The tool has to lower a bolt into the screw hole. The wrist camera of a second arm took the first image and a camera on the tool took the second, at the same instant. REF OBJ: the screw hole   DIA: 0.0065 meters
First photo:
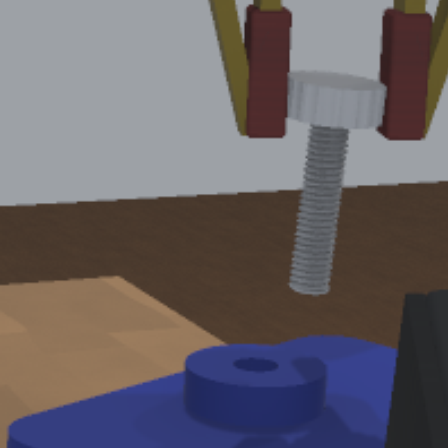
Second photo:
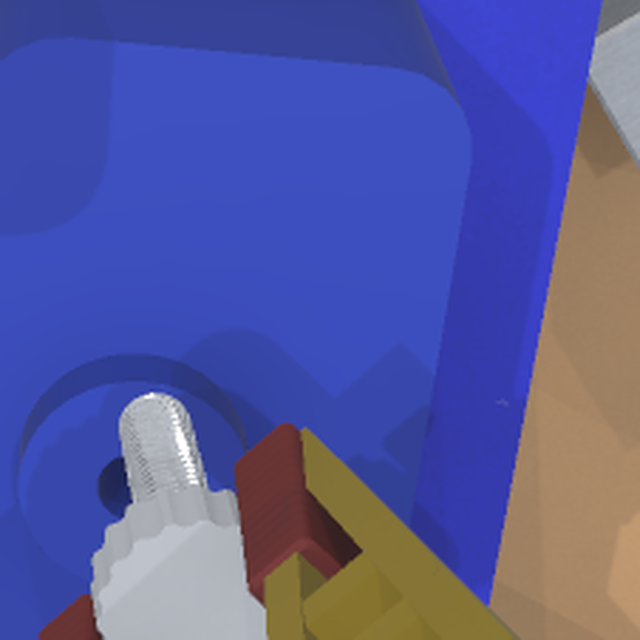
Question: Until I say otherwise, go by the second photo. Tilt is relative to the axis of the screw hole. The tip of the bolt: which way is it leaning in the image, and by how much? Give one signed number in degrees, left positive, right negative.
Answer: 4°
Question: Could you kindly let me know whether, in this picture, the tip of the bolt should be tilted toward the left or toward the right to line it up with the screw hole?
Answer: The tip should be tilted toward the right.
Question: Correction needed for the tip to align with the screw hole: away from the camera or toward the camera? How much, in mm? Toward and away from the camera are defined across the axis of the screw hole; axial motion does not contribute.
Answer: away, 11 mm
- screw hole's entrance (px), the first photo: (255, 364)
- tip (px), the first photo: (308, 289)
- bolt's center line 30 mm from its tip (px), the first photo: (335, 87)
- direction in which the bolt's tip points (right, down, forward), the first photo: [-0.10, 0.97, 0.23]
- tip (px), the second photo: (154, 424)
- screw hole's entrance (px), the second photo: (134, 487)
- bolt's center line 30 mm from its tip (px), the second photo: (196, 604)
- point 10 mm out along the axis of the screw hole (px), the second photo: (136, 542)
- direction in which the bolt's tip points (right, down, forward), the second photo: [-0.07, -0.40, 0.91]
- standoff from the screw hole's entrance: 9 mm
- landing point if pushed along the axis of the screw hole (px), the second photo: (151, 375)
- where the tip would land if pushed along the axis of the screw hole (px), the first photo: (305, 351)
